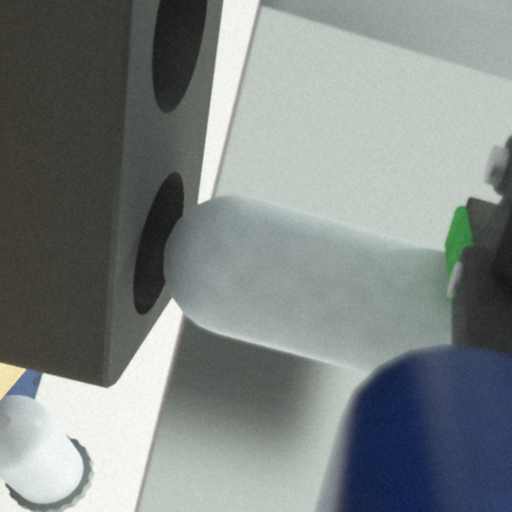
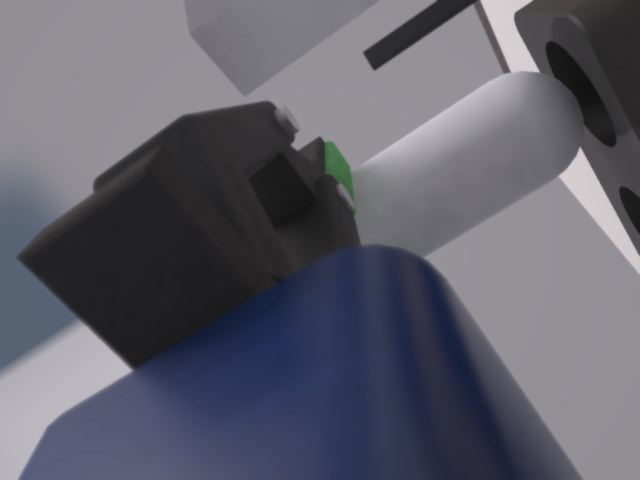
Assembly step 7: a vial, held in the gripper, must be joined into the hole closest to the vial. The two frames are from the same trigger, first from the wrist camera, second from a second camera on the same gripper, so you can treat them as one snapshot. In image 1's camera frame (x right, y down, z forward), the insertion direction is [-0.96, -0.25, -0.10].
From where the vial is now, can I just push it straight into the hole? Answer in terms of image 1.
Yes. It's lined up and straight, so slide it straight in.
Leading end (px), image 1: (168, 247)
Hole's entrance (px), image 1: (160, 244)
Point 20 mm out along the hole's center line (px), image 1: (278, 275)
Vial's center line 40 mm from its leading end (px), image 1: (401, 310)
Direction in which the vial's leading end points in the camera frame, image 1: [-0.96, -0.26, -0.08]
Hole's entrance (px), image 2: (579, 94)
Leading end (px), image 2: (572, 98)
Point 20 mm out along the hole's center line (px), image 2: (489, 150)
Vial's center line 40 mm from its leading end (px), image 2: (399, 206)
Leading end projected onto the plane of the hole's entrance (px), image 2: (579, 94)
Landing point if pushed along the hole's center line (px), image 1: (160, 244)
